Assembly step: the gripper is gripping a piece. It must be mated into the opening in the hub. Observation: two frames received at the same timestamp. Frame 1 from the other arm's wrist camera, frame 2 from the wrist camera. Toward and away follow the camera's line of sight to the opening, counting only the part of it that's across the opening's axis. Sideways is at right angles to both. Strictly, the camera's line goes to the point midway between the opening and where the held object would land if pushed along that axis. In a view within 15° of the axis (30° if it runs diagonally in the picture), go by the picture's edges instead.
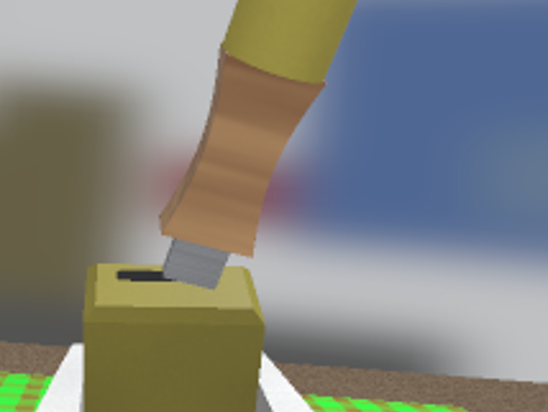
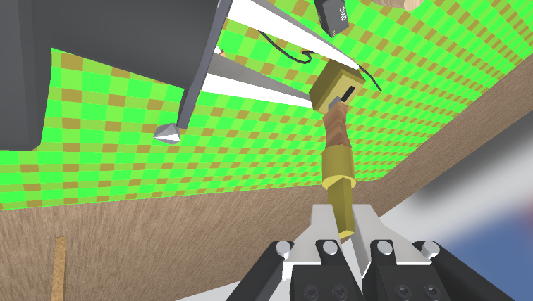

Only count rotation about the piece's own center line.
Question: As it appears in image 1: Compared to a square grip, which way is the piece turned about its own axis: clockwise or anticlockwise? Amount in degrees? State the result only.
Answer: clockwise, 24°
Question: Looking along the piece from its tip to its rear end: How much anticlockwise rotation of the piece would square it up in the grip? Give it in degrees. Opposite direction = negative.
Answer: -24
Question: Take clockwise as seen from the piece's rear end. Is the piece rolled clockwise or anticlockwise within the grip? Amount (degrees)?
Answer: clockwise, 24°
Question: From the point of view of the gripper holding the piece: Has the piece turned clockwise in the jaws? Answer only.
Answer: yes
